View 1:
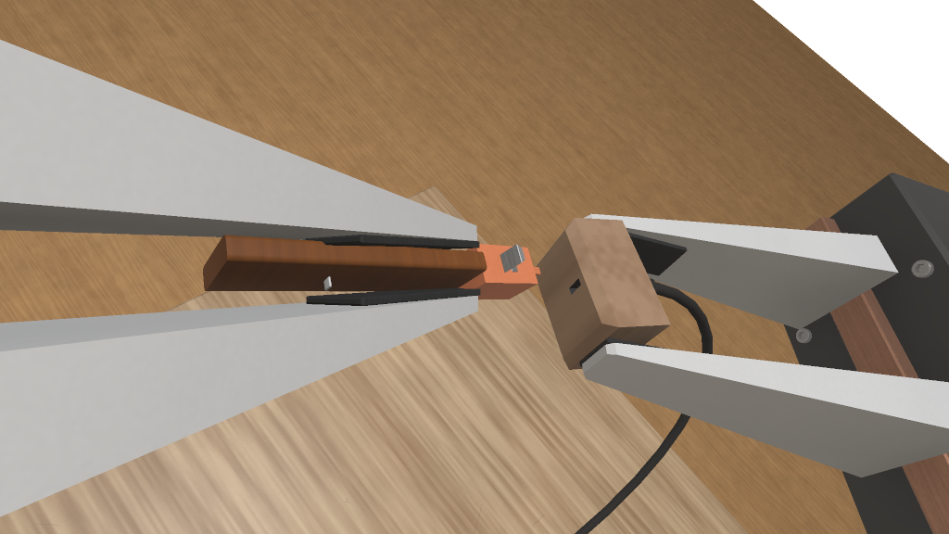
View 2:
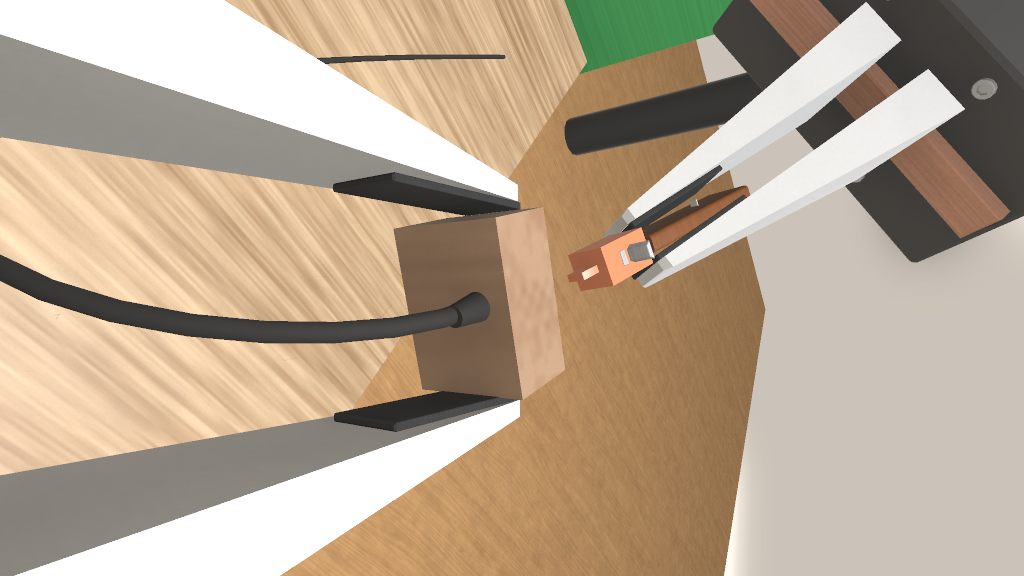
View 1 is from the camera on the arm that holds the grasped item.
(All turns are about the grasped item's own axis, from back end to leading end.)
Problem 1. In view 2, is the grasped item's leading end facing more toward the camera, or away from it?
Toward
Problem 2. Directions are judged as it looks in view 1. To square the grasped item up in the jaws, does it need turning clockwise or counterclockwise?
Clockwise
